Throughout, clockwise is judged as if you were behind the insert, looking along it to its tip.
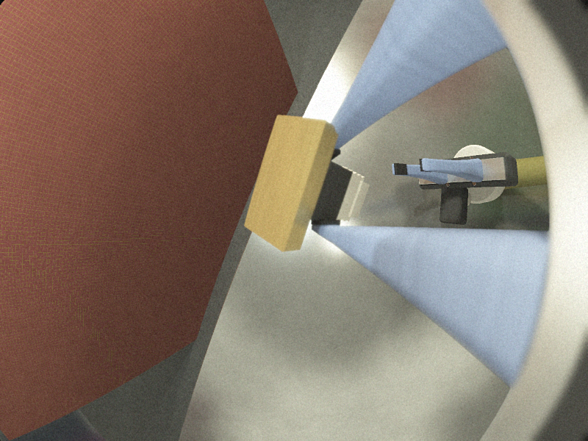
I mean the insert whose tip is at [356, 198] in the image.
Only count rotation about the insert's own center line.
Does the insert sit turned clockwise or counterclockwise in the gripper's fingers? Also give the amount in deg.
clockwise, 21 degrees
